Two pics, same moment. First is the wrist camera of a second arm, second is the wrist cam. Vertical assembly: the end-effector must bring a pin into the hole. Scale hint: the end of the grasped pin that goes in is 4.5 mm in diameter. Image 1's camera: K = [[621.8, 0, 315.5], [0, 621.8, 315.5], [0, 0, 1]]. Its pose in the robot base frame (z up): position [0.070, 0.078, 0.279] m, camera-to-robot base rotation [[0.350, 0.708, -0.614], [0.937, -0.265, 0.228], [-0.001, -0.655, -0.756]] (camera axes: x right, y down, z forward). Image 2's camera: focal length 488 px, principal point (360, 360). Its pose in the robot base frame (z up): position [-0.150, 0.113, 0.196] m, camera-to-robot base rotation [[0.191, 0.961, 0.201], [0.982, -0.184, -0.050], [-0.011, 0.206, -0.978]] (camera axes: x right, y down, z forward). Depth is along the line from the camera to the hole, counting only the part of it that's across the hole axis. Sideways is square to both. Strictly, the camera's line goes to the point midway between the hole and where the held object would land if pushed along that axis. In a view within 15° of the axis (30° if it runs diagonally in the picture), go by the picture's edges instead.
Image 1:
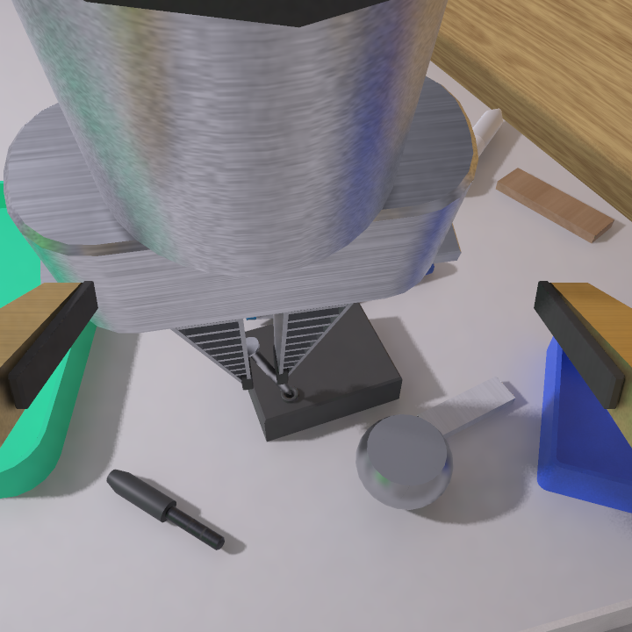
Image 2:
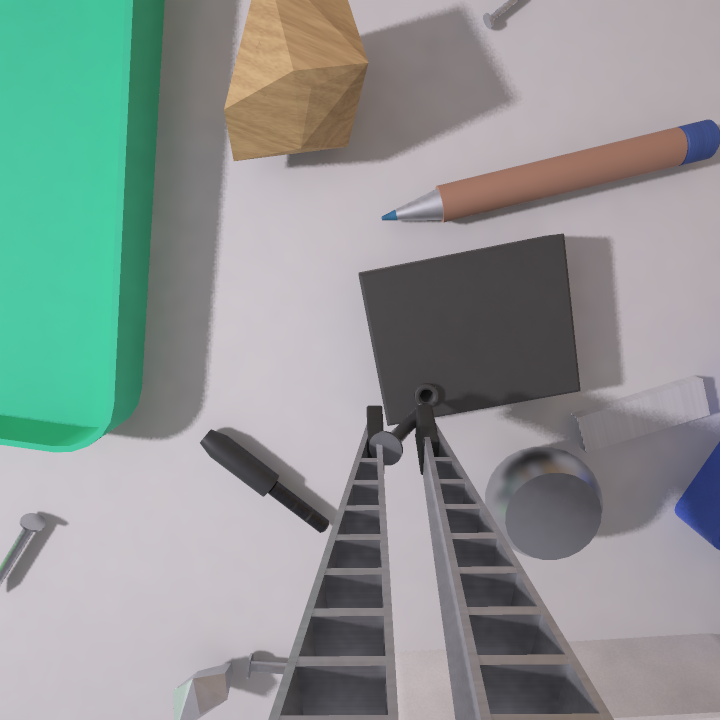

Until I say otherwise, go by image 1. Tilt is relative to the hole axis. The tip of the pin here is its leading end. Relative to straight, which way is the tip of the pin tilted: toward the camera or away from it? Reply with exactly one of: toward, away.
away
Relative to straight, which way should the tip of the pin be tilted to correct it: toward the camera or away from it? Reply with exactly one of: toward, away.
toward
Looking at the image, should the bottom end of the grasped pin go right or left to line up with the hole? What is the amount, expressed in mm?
0.4 mm left
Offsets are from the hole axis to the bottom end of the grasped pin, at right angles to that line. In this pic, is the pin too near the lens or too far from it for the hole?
Too near
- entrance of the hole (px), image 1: (289, 392)
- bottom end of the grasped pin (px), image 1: (290, 394)
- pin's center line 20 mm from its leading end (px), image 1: (273, 374)
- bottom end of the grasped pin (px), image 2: (428, 404)
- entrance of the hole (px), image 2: (427, 396)
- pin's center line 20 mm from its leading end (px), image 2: (412, 420)
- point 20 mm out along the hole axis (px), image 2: (434, 413)
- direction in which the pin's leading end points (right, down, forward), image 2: [0.39, -0.20, 0.90]
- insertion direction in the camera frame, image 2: [0.01, -0.21, 0.98]
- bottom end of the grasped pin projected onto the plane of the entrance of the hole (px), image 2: (427, 402)
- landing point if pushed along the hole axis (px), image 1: (290, 396)
